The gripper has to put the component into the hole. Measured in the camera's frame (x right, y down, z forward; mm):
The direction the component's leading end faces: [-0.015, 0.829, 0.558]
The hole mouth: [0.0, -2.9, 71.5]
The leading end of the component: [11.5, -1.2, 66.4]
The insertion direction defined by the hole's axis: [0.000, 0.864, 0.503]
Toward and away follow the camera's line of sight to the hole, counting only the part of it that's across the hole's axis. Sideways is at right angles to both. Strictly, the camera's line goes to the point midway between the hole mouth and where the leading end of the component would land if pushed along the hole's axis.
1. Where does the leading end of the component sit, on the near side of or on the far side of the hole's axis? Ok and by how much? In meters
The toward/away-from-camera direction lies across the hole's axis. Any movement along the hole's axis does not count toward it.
0.004 m to the near side

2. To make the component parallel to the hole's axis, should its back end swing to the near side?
no

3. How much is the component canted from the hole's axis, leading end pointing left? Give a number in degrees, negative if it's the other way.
1

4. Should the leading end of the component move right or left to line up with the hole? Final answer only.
left
